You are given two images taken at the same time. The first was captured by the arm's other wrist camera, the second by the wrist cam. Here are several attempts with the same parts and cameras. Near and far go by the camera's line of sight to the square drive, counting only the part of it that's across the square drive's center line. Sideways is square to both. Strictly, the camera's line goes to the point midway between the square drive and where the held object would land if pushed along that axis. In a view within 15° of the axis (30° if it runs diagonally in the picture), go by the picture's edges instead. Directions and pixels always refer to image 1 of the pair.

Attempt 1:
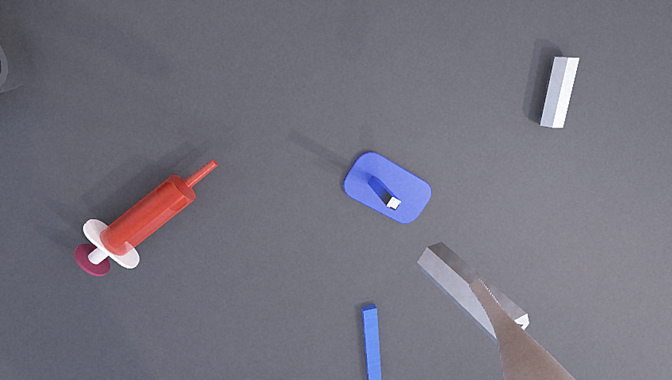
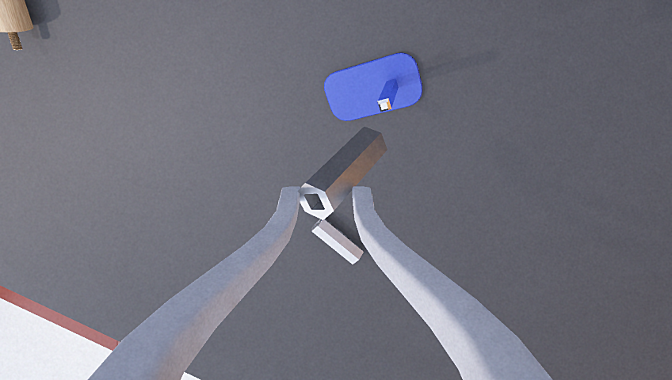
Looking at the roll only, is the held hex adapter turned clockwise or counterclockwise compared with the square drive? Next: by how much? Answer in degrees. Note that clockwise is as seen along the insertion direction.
counterclockwise, 3 deg
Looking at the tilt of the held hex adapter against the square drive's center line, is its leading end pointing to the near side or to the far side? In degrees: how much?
near side, 18 deg
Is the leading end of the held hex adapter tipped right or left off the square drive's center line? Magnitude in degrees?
left, 6 deg
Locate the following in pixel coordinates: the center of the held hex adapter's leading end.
(431, 256)

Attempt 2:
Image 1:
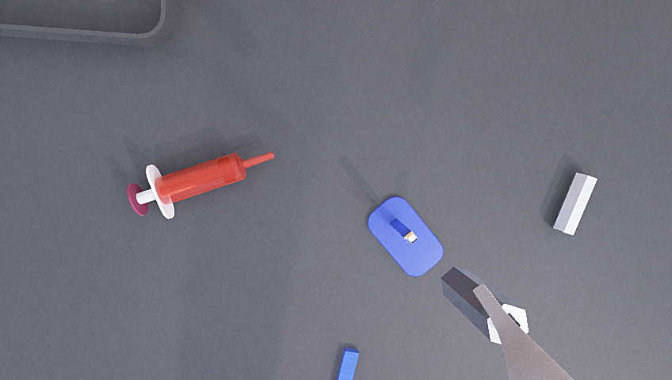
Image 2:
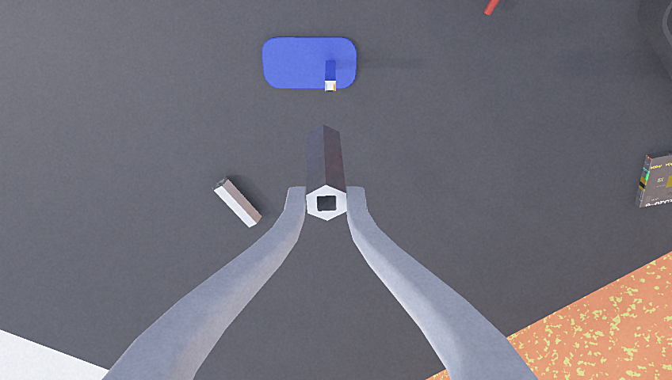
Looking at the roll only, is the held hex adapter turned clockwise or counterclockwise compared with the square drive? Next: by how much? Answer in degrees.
counterclockwise, 1 deg
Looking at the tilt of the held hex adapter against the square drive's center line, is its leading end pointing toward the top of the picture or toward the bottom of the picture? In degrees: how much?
down, 3 deg
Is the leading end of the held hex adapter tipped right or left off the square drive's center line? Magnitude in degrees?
0 deg
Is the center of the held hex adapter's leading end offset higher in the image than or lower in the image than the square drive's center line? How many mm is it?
lower, 2 mm
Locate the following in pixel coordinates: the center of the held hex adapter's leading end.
(456, 282)
